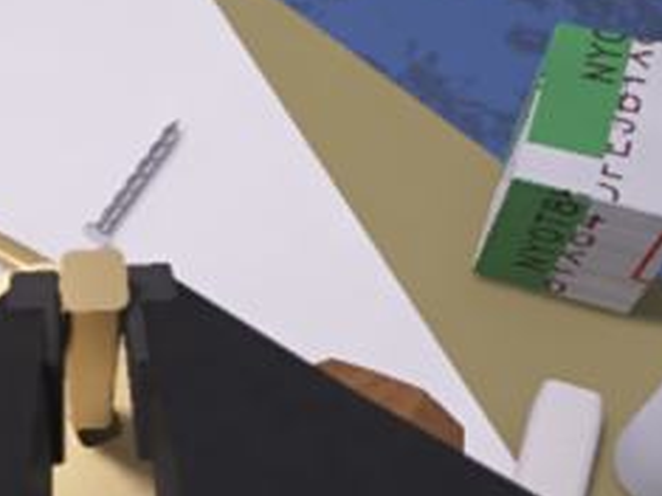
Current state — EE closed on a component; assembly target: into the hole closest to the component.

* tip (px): (90, 407)
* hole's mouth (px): (95, 421)
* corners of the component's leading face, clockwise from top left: (67, 387), (110, 385), (112, 427), (69, 429)
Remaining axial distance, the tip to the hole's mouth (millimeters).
Hard to tell when looking along the axis: roughly 0 to 16 mm. A side view would settle it.
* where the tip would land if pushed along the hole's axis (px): (90, 416)
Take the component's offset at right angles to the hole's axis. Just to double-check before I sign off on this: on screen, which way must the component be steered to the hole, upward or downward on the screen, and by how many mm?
Downward, 0.9 mm
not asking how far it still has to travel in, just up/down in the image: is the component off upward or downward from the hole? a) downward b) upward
b
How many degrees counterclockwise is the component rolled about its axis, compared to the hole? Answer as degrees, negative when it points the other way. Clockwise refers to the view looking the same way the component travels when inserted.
-21
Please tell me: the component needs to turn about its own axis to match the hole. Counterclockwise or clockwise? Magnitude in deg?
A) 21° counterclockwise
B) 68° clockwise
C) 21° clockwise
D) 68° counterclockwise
A
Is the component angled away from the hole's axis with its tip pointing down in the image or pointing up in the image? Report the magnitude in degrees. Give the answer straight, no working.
down, 1°
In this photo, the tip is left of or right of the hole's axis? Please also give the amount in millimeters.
left, 0.9 mm
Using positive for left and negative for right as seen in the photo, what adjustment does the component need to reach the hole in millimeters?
-0.9 mm
